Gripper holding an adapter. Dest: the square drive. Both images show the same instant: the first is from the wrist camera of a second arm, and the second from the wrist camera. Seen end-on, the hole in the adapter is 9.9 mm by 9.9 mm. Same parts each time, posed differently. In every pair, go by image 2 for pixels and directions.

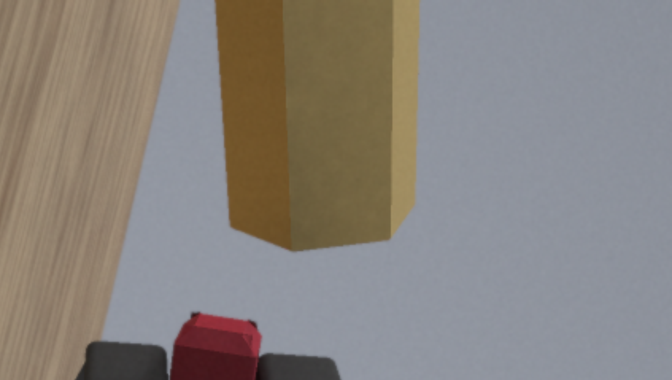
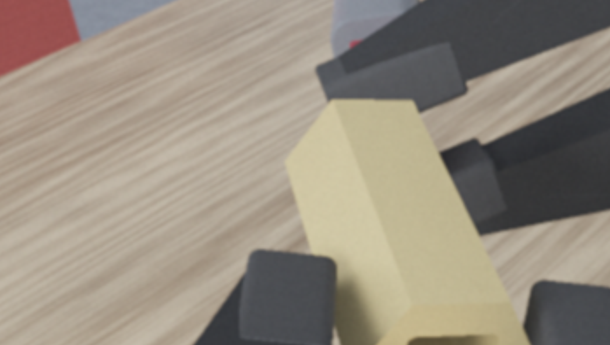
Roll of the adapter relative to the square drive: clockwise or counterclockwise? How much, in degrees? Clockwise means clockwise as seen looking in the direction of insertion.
Clockwise, 16 degrees

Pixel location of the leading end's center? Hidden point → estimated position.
[363, 160]

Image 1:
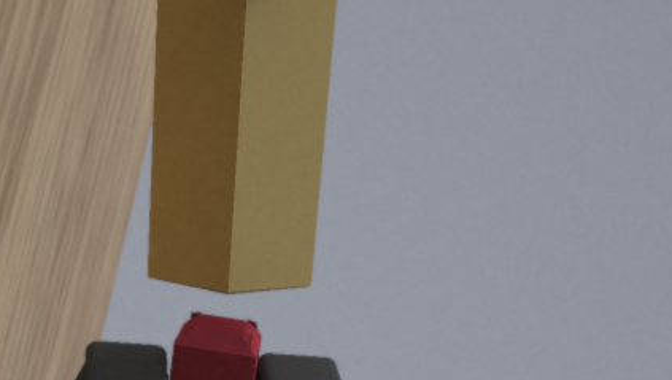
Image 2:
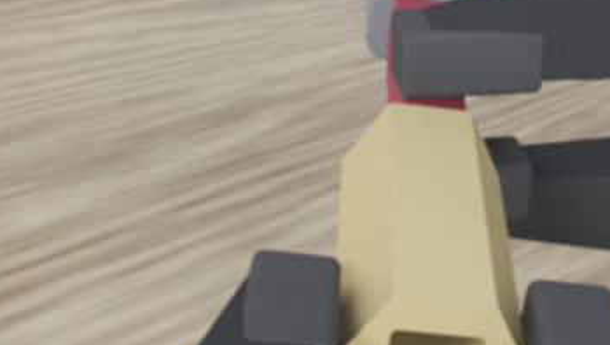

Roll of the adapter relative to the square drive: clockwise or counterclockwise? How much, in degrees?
Counterclockwise, 5 degrees

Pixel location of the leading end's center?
[420, 167]

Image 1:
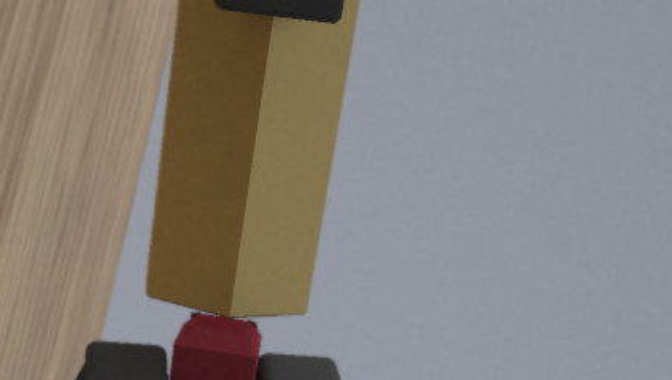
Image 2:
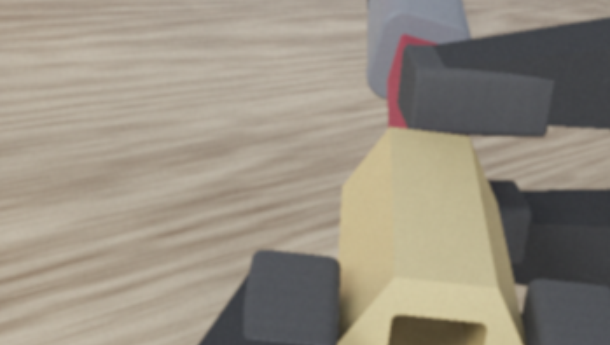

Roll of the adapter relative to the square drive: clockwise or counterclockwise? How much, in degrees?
Counterclockwise, 9 degrees

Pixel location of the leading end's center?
[420, 194]

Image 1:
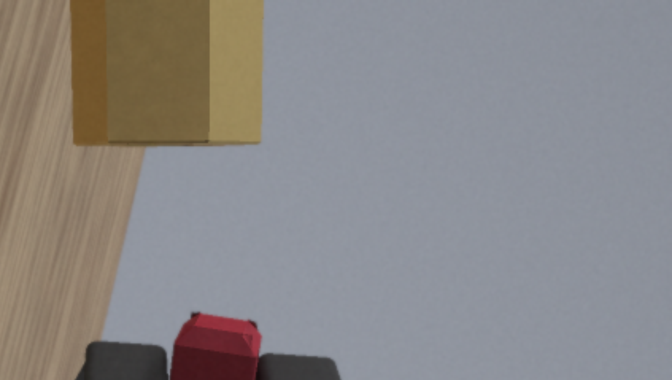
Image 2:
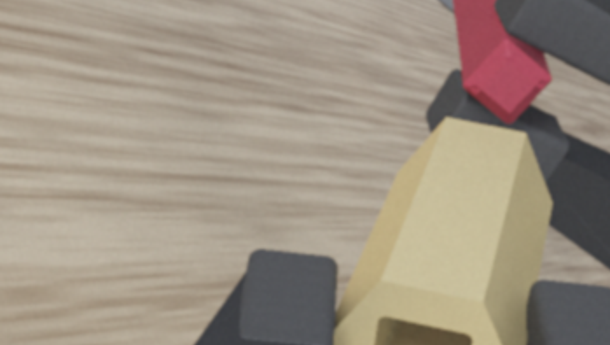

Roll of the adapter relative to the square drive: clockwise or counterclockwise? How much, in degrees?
Counterclockwise, 33 degrees

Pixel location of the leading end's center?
[475, 186]
